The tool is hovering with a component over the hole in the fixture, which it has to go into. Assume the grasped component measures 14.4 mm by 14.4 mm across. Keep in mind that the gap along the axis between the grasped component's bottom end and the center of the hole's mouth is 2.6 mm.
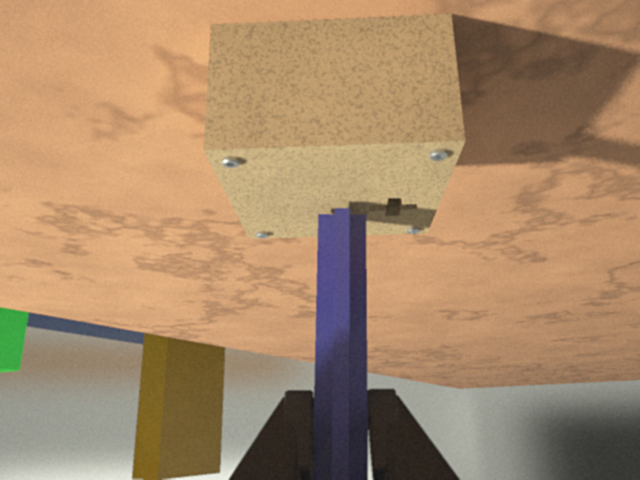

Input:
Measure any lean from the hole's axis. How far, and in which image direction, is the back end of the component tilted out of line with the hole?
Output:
2° to the left
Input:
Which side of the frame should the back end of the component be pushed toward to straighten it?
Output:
Right
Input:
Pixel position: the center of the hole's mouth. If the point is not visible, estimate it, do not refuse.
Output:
(393, 207)
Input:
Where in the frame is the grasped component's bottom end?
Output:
(342, 216)
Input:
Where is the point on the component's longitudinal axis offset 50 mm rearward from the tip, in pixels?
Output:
(340, 387)
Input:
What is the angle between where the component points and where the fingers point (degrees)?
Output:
45°
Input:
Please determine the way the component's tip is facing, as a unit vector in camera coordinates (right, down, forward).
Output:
[0.02, -0.95, 0.32]
